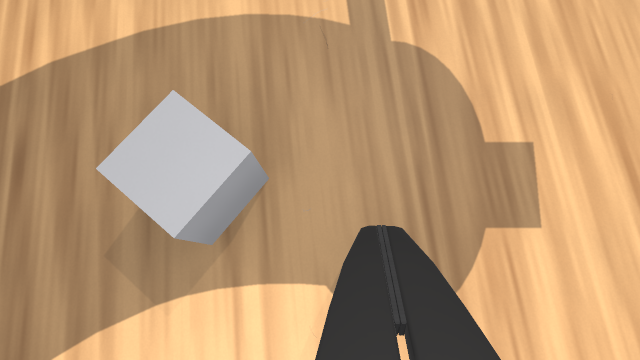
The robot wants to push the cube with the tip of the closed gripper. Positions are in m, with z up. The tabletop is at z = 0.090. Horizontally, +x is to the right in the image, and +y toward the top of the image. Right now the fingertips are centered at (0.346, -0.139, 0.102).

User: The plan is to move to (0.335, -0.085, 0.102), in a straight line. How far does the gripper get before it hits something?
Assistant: All the way

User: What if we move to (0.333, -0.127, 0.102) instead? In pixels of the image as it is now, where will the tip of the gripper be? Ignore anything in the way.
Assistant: (341, 198)
